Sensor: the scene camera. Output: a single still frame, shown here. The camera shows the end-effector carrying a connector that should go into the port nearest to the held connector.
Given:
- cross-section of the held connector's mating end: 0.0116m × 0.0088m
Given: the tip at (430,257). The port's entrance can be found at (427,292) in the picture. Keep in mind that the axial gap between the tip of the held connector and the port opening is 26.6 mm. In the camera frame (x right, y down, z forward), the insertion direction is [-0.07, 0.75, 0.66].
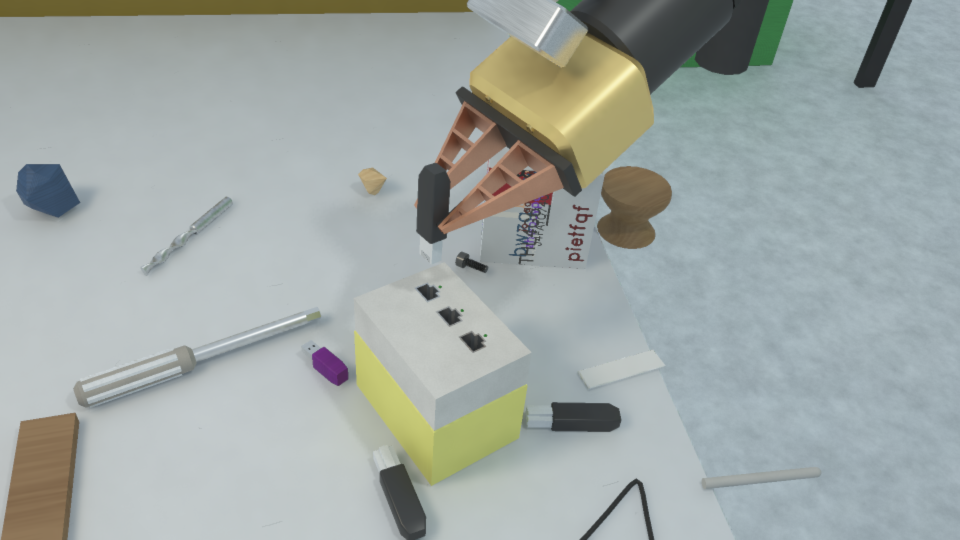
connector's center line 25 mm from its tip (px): (432,219)
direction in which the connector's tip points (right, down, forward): [-0.08, 0.79, 0.61]
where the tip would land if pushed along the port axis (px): (429,293)
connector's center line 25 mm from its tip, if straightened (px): (431,221)

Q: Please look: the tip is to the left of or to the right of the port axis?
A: right

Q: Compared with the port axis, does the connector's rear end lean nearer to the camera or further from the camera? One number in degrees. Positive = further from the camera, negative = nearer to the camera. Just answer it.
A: 4

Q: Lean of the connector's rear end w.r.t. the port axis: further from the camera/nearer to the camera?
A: further
